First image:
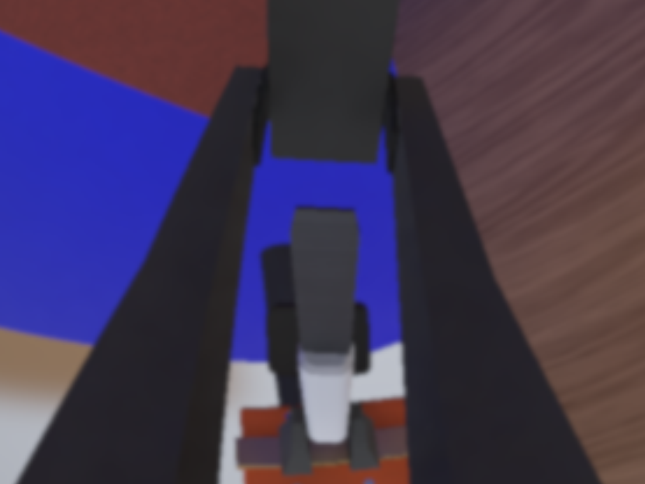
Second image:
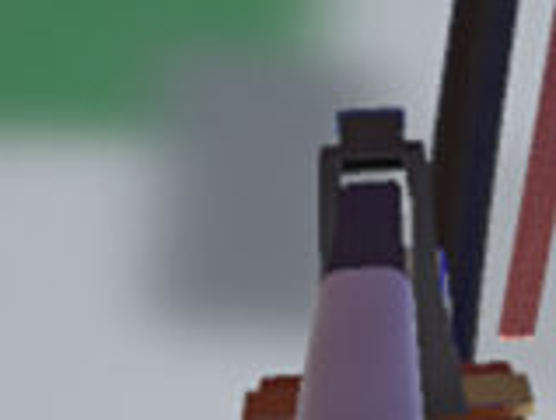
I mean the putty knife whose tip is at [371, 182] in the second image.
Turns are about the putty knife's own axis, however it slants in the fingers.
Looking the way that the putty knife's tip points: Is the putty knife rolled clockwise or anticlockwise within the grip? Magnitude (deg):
7.5° anticlockwise
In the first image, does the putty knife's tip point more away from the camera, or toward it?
Toward
